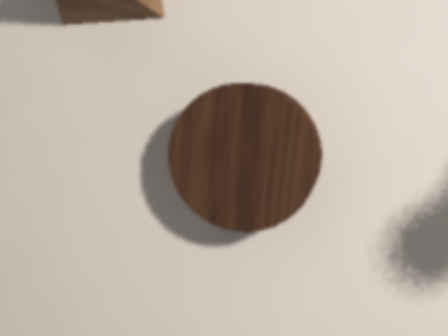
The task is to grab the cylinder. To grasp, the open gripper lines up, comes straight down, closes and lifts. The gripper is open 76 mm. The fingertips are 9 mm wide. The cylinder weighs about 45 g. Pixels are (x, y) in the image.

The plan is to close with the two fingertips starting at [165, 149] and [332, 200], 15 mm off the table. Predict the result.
It's held firmly, and lifts cleanly.
